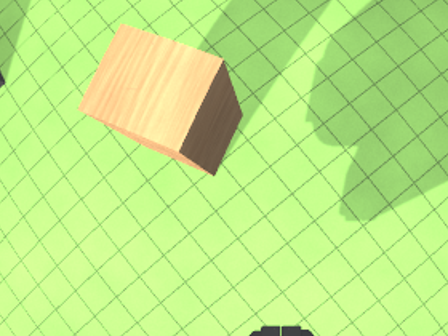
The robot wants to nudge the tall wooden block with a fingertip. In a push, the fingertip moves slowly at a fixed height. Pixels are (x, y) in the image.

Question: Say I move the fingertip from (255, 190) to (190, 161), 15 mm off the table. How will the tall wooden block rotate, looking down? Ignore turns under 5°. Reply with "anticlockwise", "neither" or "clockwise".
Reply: clockwise
